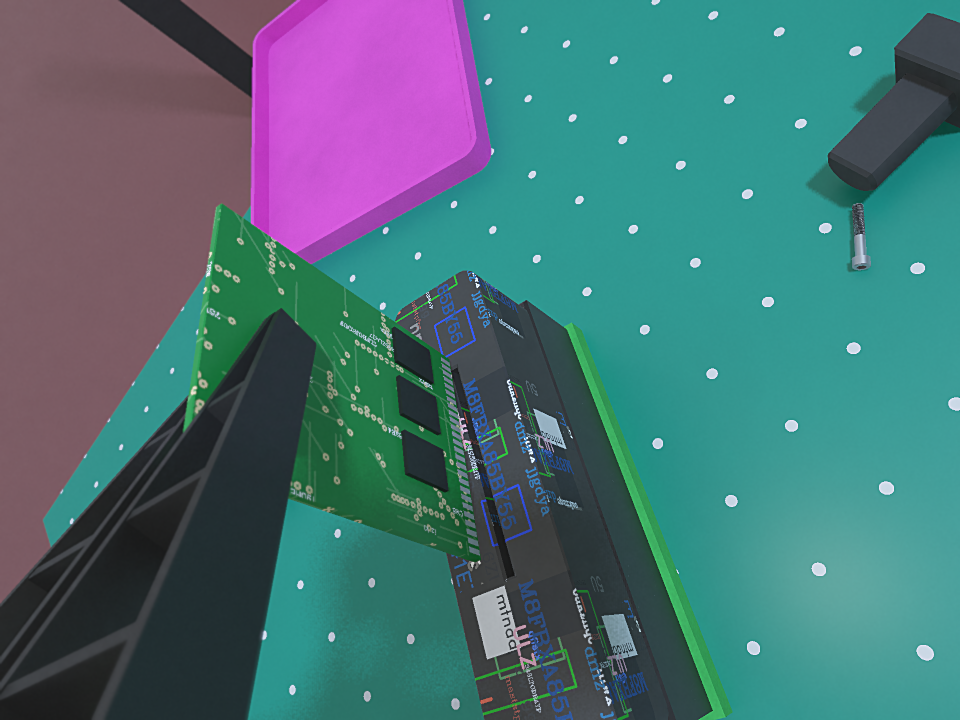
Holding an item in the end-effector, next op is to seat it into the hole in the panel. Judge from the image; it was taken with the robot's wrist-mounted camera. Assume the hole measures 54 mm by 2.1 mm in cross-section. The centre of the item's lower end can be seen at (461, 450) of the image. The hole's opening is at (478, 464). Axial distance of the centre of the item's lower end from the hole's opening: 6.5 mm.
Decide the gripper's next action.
Tilt the item's back end 8 degrees down in the image and 6 degrees toward the camera, pivoting on its leading end. Shift the item 2.0 mm down in the image and 1.5 mm toward the camera. Then slide it straight in.
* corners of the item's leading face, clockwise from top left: (445, 364), (450, 361), (481, 557), (475, 559)
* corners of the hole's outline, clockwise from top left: (450, 371), (456, 367), (513, 574), (505, 577)
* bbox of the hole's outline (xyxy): [450, 367, 513, 577]
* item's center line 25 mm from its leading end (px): (389, 411)
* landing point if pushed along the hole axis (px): (476, 454)
